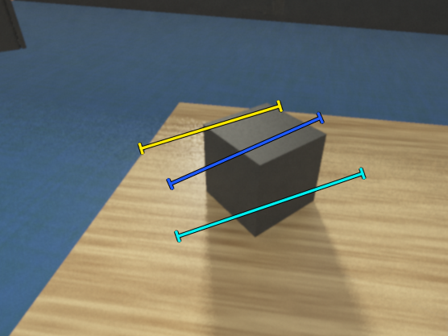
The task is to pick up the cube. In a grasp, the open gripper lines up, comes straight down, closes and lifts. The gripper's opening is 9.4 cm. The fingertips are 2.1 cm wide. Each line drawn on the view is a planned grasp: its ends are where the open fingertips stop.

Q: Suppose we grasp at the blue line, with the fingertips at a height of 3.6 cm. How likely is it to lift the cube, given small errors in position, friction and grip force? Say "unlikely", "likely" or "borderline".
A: likely
